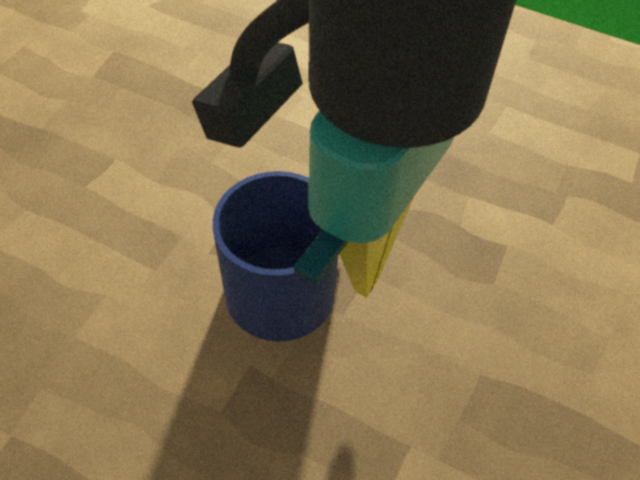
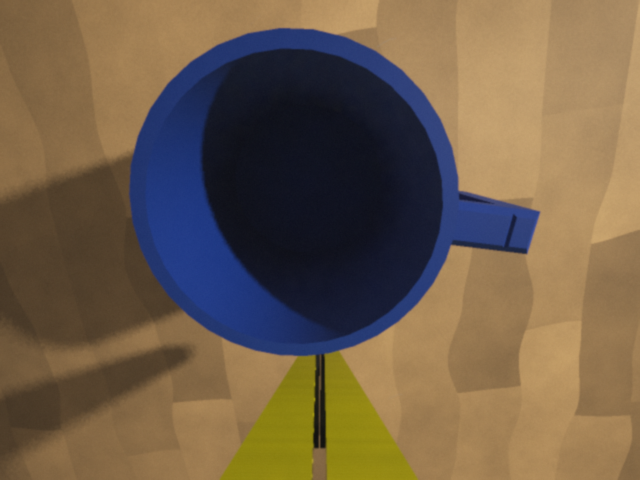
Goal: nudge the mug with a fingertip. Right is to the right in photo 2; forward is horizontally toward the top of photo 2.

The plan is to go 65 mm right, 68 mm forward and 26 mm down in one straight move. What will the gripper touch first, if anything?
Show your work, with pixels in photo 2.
Path of the gripper's tip: [320, 354] to [491, 160]
Height above the table: 49 mm to 23 mm
After 22 mm, a finger hits the mug at [317, 353].
Answer: The mug
